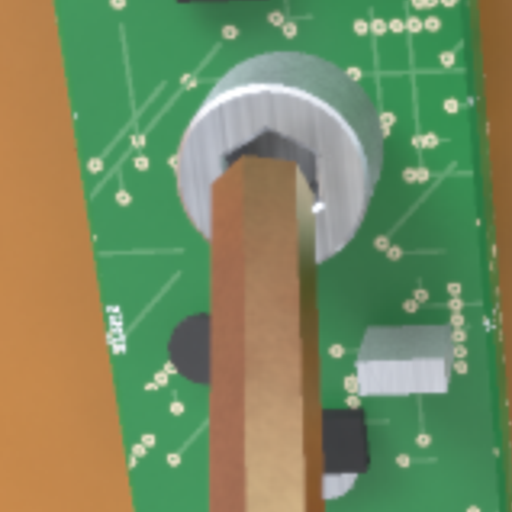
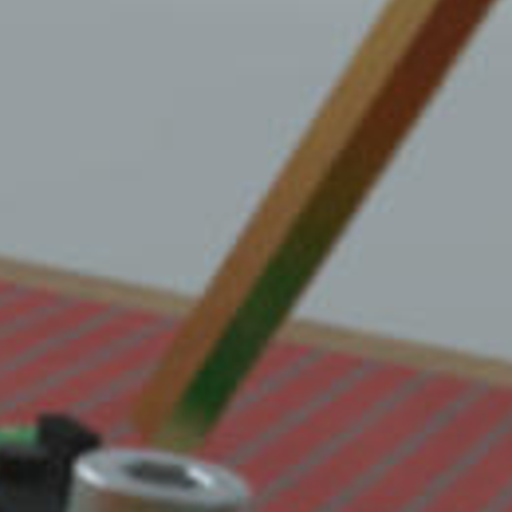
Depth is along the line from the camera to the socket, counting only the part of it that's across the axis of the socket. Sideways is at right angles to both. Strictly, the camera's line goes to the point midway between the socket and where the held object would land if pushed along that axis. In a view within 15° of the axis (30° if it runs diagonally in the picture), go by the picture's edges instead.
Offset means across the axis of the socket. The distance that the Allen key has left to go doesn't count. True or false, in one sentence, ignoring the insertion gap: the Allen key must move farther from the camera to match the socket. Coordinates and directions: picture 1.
True, it must move farther from the camera.

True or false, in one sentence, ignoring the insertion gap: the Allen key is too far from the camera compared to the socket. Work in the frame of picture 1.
False, it is not too far from the camera.

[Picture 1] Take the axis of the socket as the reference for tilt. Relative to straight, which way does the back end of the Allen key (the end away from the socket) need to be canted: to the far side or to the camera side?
Camera side

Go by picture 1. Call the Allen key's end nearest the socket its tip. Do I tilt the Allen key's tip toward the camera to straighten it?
No.

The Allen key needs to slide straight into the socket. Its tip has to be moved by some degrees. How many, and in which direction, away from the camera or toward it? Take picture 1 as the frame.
21 degrees, away from the camera.

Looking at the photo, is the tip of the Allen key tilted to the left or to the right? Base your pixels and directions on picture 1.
To the left.

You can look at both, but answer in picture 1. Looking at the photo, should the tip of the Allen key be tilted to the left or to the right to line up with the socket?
To the right.

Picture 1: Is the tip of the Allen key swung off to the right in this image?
No.

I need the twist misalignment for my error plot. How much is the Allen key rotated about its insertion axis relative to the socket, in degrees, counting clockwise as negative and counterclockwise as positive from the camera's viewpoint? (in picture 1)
13°

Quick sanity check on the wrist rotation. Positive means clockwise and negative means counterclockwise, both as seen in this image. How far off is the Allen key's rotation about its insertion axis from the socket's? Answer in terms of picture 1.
-13°

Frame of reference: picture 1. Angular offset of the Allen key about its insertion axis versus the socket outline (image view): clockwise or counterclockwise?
counterclockwise
